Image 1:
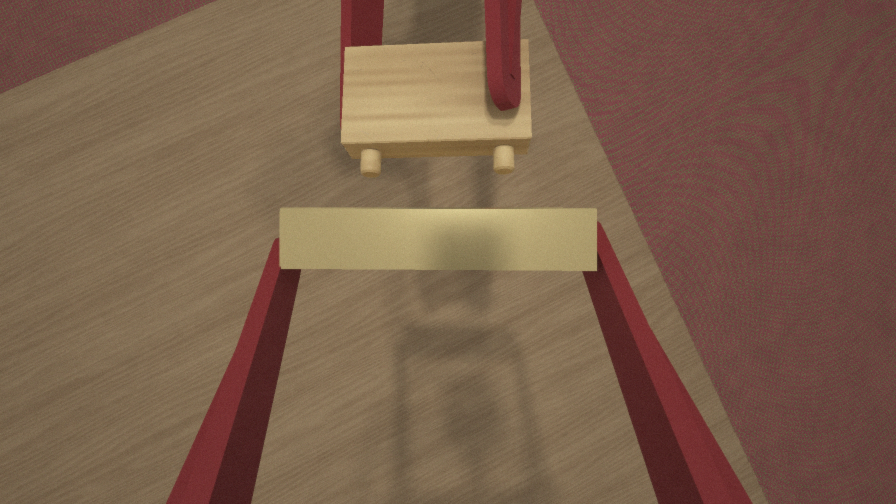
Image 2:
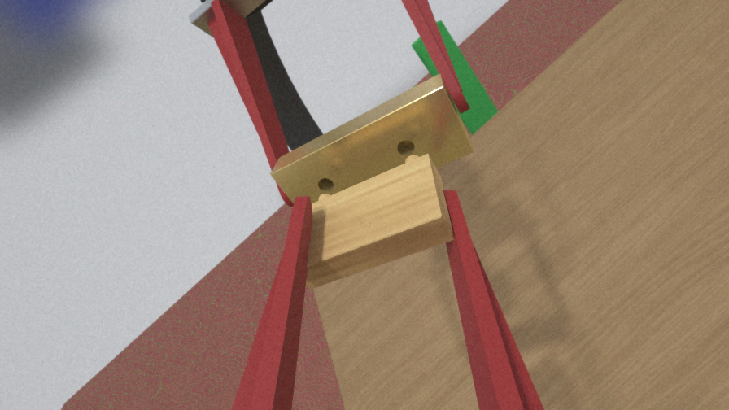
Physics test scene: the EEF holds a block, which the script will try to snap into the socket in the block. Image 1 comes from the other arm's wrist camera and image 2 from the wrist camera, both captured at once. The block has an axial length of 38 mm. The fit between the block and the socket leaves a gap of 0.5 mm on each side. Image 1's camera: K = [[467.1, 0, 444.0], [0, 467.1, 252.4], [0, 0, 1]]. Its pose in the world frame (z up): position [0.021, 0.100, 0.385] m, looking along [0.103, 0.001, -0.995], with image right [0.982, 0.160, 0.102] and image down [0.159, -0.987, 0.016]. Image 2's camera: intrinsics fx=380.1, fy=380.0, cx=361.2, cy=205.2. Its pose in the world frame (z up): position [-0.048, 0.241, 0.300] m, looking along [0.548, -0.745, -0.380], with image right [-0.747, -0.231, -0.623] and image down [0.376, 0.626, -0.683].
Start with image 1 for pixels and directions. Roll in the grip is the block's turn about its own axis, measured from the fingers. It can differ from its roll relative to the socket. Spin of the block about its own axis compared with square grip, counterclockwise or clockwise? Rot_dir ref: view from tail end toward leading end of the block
counterclockwise

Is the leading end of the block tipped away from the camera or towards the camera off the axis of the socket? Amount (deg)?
towards, 10°

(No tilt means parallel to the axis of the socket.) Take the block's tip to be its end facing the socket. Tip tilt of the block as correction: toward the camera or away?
As correction, the tip should be tilted 10° away from the camera.

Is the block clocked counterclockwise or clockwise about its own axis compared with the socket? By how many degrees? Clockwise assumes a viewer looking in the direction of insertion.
clockwise, 1°
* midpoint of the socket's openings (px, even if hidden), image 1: (445, 213)
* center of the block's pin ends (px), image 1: (436, 173)
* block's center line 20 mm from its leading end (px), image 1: (436, 109)
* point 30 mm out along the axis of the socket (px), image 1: (445, 110)
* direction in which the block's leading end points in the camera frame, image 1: [0.00, 0.98, -0.19]
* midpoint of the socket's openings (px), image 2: (364, 167)
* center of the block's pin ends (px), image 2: (367, 180)
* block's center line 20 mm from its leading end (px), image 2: (368, 216)
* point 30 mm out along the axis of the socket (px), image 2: (356, 208)
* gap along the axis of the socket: 11.7 mm
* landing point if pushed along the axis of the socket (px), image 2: (370, 165)
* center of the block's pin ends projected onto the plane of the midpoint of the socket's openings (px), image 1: (436, 213)
